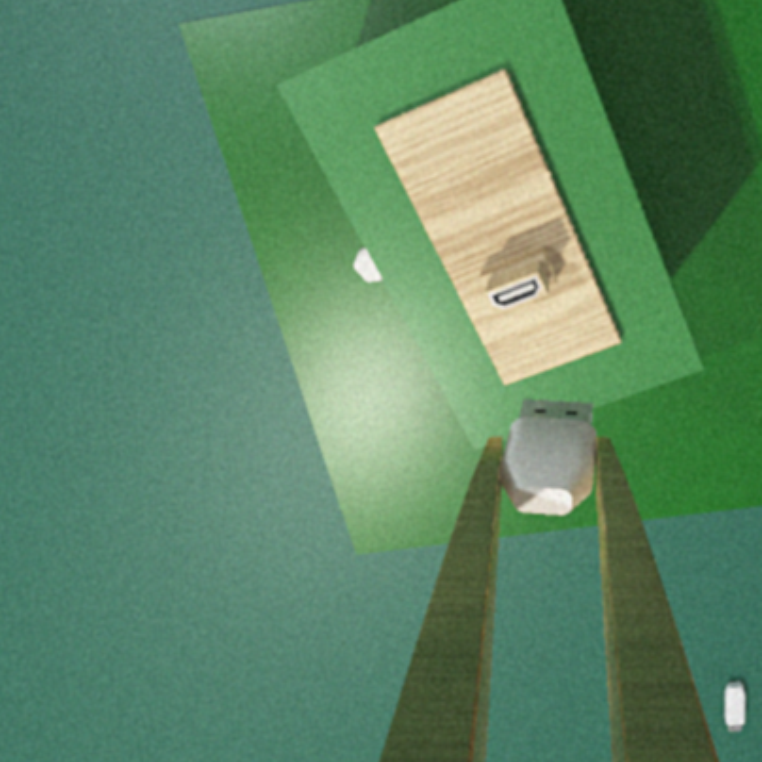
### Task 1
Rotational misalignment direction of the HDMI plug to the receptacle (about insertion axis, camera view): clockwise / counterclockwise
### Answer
clockwise
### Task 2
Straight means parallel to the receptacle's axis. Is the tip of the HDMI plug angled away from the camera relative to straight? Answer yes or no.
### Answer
no
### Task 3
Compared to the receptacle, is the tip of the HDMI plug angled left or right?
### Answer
Right.
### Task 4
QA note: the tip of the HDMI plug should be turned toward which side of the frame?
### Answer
Left
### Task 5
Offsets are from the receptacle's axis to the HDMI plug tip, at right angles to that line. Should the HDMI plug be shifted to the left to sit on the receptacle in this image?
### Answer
Yes
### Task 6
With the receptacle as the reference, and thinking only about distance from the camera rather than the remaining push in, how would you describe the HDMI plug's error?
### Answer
Closer to the camera than the target
